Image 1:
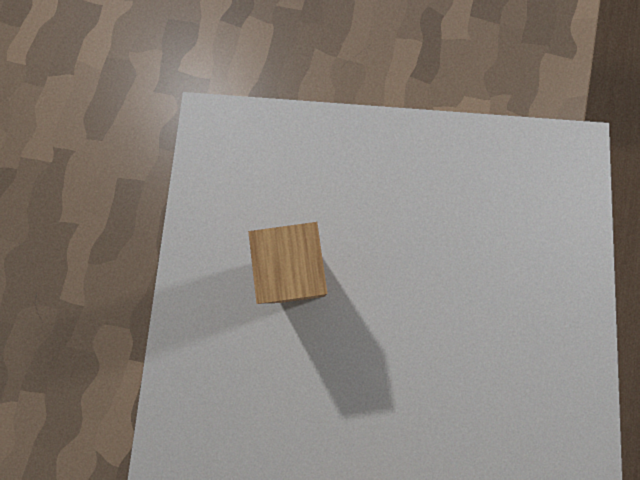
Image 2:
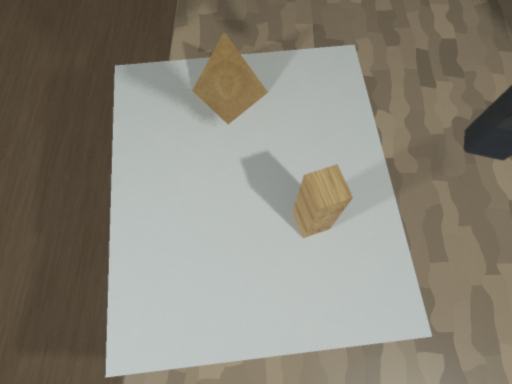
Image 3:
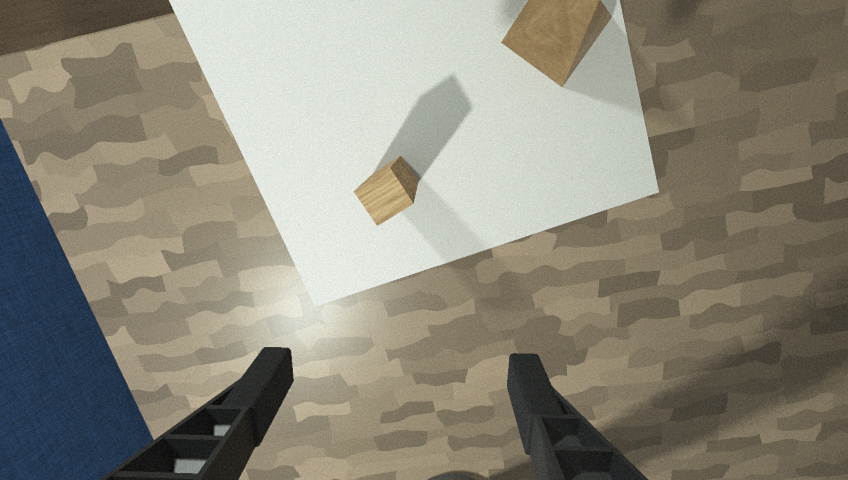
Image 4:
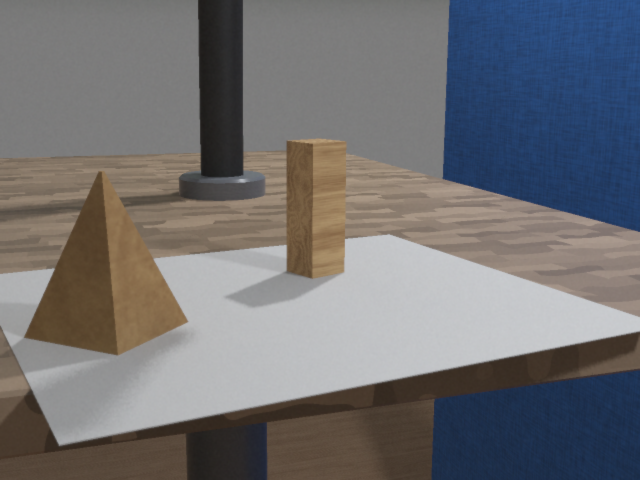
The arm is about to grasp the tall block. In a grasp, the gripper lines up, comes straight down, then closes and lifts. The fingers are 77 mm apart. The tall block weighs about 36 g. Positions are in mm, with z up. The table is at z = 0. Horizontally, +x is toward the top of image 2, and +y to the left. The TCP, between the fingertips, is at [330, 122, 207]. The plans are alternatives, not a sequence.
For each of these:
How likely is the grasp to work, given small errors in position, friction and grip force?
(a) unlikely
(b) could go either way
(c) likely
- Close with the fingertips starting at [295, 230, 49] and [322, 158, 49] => a
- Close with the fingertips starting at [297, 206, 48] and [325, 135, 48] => c
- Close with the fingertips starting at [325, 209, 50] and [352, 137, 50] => a
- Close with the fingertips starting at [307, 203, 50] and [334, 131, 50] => c
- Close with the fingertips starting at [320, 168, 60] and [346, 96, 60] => a
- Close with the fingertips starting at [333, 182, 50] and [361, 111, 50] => a
